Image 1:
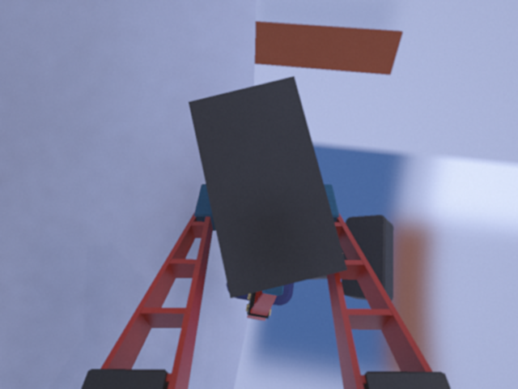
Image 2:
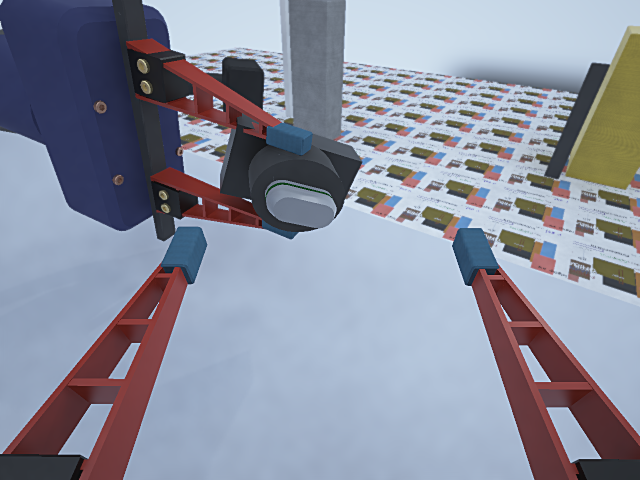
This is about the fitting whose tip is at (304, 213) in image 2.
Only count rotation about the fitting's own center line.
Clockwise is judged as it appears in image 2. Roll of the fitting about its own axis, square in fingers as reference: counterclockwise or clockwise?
Clockwise

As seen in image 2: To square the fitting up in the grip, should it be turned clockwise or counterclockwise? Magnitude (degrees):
Counterclockwise, 14 degrees

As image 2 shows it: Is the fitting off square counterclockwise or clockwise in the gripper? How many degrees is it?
Clockwise, 14 degrees
